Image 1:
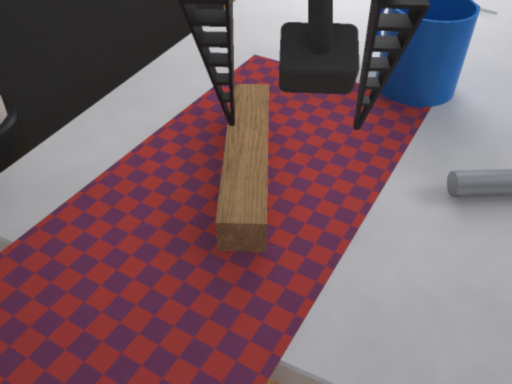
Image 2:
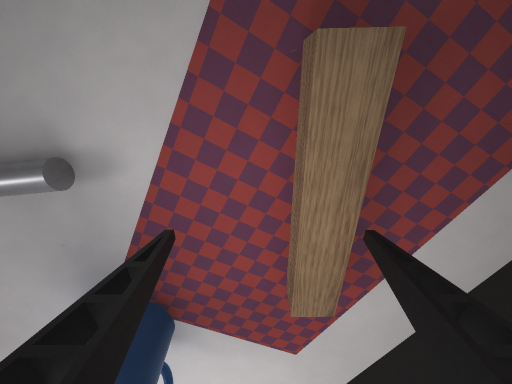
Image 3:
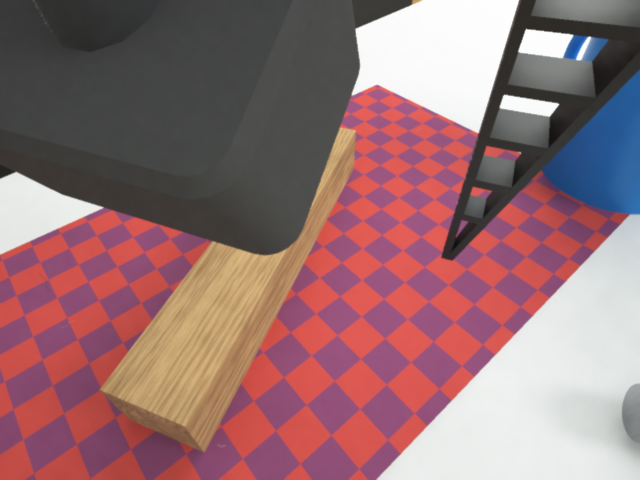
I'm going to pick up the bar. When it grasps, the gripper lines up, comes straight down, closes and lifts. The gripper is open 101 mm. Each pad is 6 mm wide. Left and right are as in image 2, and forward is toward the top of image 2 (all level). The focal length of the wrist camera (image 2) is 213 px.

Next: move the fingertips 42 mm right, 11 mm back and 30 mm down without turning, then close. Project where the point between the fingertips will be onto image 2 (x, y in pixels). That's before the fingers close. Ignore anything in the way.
[327, 218]

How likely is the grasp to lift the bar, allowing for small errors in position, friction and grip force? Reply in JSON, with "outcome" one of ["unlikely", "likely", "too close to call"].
{"outcome": "likely"}
